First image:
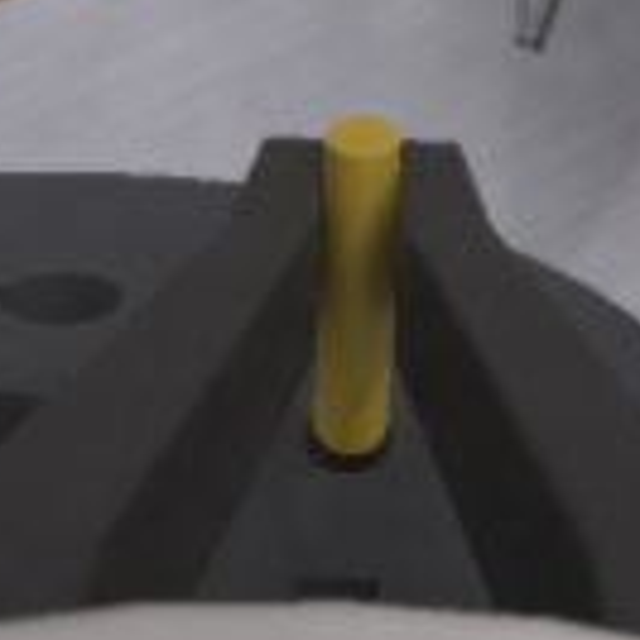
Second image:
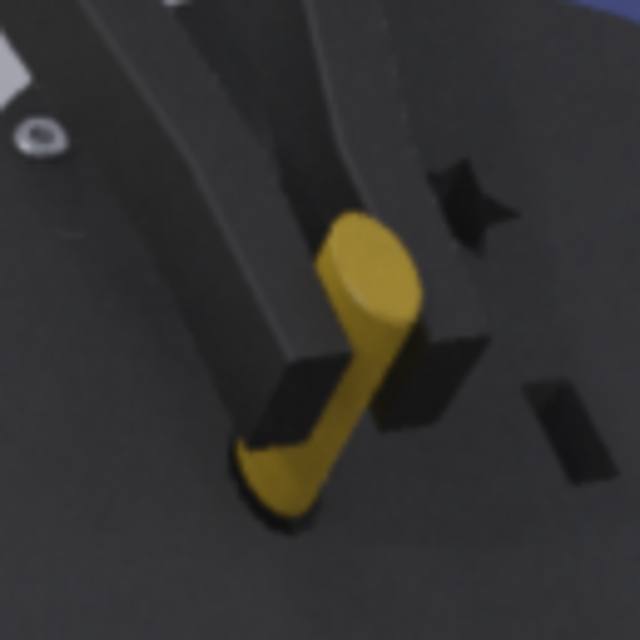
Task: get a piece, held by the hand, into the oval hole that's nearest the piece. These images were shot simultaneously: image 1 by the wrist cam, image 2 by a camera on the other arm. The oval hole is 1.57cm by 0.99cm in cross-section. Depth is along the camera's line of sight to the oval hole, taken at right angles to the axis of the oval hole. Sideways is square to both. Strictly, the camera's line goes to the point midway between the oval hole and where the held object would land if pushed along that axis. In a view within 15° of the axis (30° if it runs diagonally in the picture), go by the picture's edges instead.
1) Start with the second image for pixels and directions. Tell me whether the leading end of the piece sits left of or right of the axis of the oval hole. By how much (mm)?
left, 0.6 mm
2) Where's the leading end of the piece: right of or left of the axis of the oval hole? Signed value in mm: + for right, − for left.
-0.6
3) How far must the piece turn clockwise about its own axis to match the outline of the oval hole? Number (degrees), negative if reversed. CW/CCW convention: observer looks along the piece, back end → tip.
0
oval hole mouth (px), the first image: (346, 439)
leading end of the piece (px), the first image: (350, 427)
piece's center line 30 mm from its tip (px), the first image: (360, 189)
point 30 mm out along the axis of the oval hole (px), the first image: (355, 203)
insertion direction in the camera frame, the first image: [0.01, 0.98, 0.19]
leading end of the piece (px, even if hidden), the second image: (274, 464)
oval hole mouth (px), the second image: (274, 476)
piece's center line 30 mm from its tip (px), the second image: (356, 306)
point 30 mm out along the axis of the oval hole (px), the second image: (355, 321)
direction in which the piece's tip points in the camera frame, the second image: [-0.22, 0.59, 0.78]
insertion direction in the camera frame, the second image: [-0.23, 0.59, 0.78]
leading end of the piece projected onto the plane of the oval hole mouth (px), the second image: (270, 473)
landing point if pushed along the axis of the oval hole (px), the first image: (350, 441)
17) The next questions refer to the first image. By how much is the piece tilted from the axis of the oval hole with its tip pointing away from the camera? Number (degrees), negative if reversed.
0
